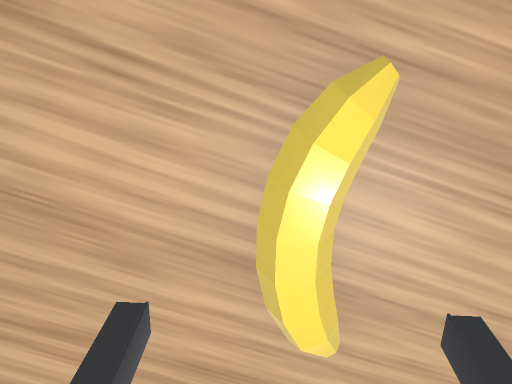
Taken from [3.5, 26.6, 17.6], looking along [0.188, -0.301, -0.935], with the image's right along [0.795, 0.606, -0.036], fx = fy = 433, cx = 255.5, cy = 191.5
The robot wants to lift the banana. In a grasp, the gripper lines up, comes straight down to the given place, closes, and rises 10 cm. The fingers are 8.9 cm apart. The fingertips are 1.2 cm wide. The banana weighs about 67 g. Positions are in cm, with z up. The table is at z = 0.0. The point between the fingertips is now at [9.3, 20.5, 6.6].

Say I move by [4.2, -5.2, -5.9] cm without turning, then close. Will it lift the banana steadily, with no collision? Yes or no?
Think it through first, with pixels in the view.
Open fingertips: [196, 356] and [380, 364]
Their height above the table: 0.8 cm
Way in: clear.
The fingers overlap it by 0.3 cm from their tips.
They only catch its edge, so the first finger pushes it aside.
Answer: No
